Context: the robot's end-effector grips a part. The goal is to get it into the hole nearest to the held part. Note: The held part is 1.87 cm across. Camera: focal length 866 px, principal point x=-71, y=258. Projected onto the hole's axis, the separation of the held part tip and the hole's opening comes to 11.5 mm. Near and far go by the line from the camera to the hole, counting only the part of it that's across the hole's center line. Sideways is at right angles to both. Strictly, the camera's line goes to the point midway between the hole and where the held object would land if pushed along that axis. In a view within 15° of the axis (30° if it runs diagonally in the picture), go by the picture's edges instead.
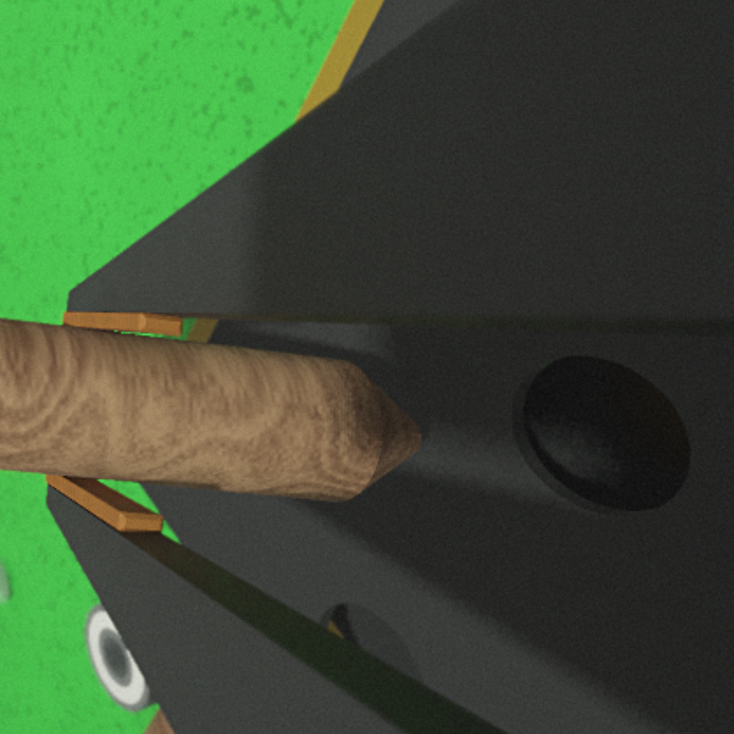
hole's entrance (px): x=593, y=434
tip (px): x=409, y=437
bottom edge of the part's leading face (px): x=412, y=454
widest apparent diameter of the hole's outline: 191 px
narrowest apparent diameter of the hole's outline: 145 px
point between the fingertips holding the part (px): x=70, y=397
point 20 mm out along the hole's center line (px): x=491, y=469
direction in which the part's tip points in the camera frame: [0.98, 0.13, 0.16]
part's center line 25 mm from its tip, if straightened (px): x=273, y=477
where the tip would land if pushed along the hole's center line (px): x=464, y=421

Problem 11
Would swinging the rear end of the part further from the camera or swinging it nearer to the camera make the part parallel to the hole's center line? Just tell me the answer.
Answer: nearer

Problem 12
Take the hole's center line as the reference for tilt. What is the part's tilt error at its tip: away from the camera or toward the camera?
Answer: The tip is off by 7.9° toward the camera.

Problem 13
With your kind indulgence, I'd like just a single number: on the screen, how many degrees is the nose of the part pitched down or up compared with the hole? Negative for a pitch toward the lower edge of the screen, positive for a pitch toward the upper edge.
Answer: -19.4°

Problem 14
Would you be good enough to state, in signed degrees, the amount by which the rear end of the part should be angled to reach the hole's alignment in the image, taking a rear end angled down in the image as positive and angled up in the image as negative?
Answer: +19.4°

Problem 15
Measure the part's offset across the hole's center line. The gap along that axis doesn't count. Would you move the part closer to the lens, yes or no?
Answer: Yes

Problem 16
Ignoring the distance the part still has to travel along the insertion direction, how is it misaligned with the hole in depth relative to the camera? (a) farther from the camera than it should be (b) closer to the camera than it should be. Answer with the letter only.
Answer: a
